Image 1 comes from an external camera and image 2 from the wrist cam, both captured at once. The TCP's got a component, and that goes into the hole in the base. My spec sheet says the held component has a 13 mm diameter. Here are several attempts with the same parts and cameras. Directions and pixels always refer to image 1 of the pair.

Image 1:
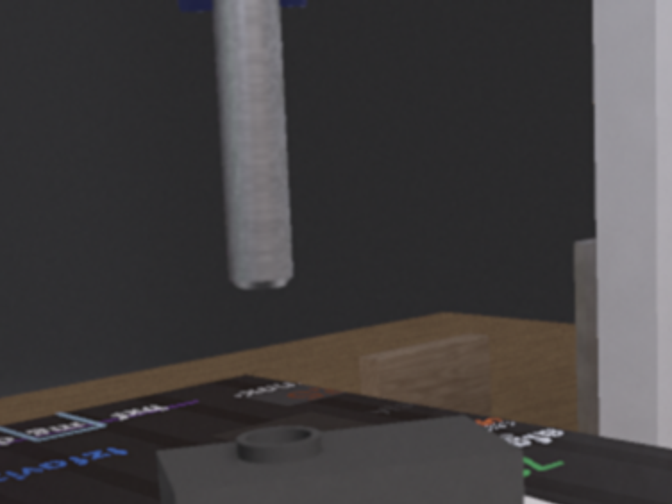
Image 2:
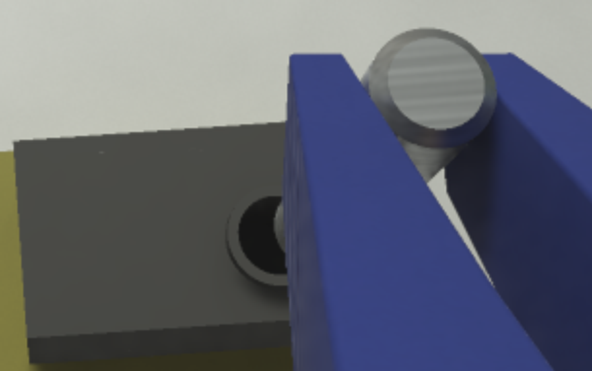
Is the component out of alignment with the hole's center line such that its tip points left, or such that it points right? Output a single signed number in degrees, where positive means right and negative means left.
-1
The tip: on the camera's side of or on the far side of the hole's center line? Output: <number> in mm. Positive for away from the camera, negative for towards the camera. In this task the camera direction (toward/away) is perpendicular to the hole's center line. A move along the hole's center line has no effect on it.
4.6
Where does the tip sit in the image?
(261, 285)
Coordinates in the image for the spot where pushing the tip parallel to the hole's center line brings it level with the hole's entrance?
(272, 431)
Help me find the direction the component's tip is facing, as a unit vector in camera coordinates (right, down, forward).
[0.04, 0.97, 0.23]
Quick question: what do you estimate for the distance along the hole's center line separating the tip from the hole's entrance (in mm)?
30.8 mm

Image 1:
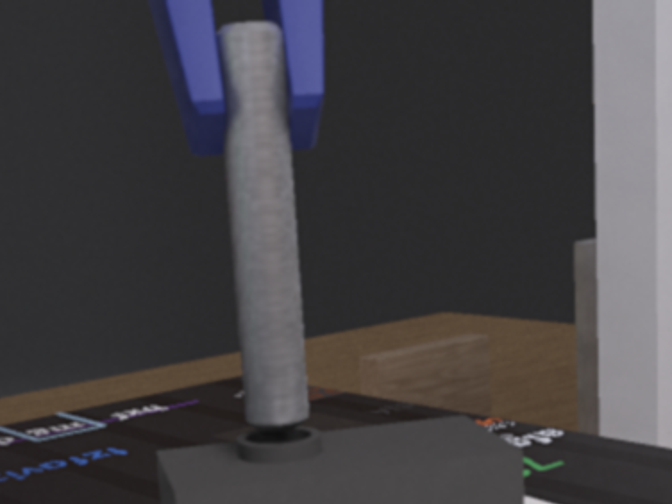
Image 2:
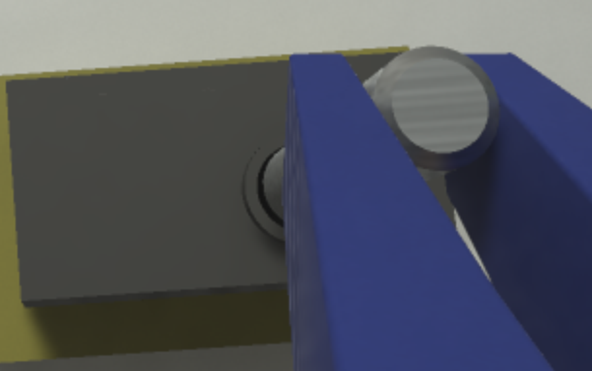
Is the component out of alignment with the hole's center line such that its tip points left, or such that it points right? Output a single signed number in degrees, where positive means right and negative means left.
0
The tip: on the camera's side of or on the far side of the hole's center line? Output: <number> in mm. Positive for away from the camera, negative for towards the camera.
0.0
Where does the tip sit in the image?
(277, 425)
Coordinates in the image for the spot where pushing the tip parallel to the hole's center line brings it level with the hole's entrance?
(278, 436)
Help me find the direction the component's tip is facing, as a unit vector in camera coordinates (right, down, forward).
[0.06, 0.97, 0.23]
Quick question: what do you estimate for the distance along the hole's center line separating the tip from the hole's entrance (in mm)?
2.3 mm

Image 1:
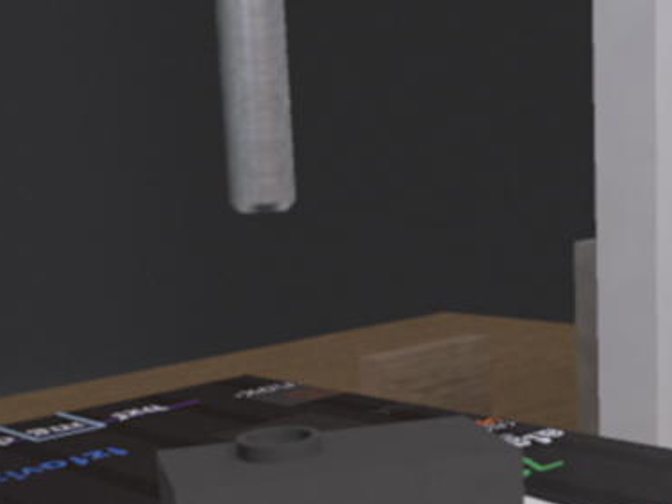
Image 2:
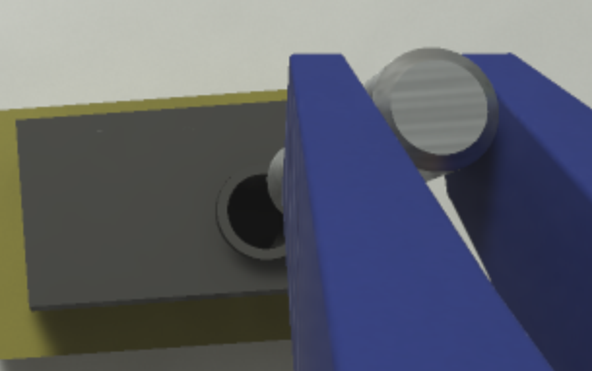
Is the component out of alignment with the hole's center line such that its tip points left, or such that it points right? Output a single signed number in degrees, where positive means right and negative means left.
0
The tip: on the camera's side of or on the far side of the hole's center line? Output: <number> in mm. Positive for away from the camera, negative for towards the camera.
-0.4
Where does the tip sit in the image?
(262, 210)
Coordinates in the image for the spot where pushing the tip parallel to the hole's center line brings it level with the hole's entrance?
(279, 436)
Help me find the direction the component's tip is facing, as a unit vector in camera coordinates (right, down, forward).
[0.05, 0.97, 0.22]
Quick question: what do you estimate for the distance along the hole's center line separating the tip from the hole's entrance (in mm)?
46.2 mm

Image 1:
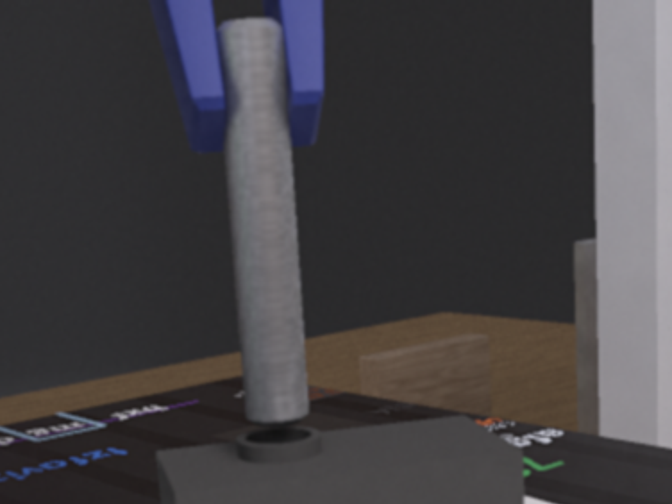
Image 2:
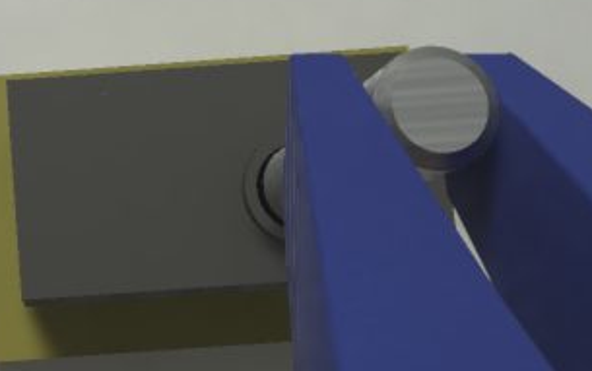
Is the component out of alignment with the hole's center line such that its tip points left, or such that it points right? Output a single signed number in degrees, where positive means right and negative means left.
0
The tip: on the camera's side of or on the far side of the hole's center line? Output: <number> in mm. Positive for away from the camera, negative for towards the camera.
0.2
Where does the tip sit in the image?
(277, 421)
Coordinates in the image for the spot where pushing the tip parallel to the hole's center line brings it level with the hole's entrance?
(278, 435)
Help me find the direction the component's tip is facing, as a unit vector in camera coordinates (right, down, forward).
[0.06, 0.97, 0.23]
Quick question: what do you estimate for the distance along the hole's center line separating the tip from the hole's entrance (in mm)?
3.0 mm

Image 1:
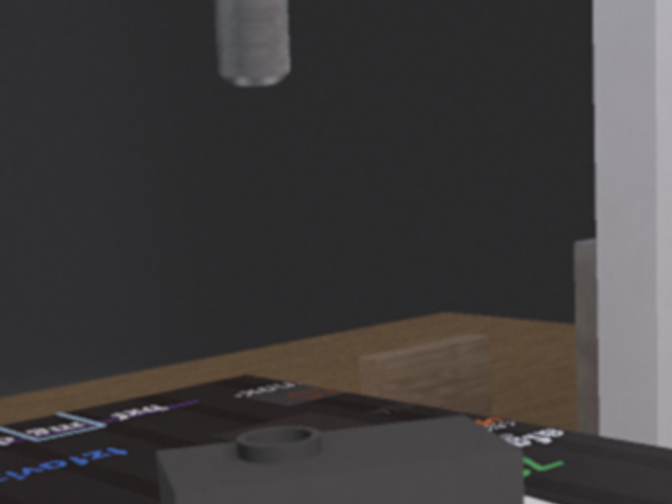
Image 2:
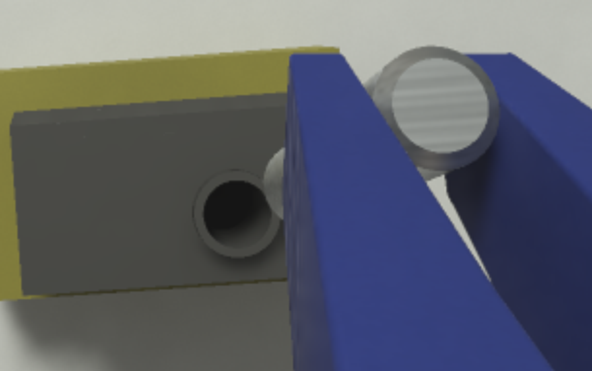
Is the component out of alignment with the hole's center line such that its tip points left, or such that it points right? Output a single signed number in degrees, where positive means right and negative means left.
-1
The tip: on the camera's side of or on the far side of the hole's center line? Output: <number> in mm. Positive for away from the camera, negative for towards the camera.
-13.7
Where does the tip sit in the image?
(254, 80)
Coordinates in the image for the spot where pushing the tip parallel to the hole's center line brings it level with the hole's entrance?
(282, 452)
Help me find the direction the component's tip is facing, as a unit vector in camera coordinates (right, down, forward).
[0.03, 0.90, 0.43]
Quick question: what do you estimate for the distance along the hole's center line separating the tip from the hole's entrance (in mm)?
70.6 mm

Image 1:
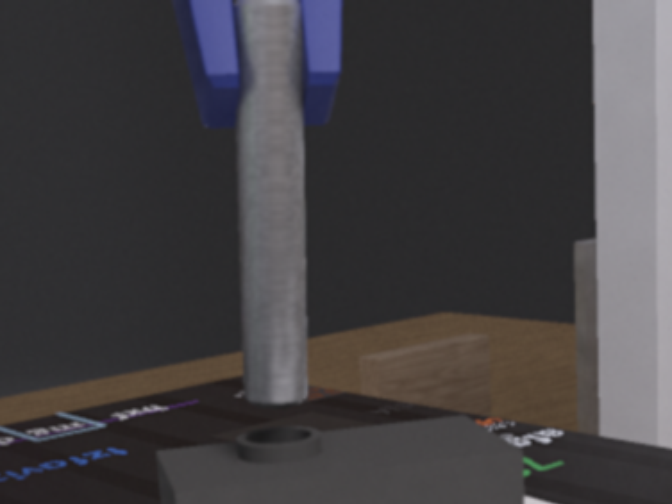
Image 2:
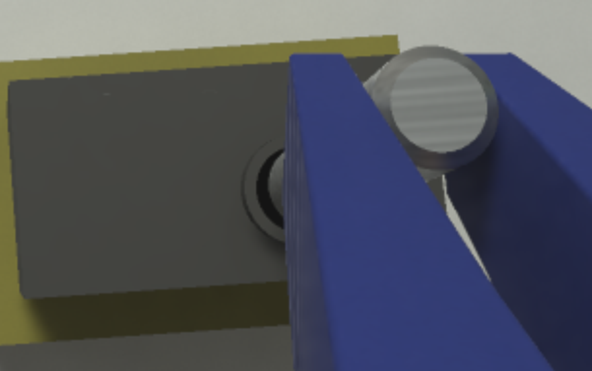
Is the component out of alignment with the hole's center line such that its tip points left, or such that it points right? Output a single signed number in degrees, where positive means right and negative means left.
-3
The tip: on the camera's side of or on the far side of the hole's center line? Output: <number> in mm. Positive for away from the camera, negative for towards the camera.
0.0
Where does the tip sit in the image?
(275, 402)
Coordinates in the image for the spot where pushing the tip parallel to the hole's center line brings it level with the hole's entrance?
(278, 436)
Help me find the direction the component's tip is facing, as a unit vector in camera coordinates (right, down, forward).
[0.01, 0.96, 0.28]
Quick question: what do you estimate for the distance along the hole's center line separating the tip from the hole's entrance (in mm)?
7.1 mm
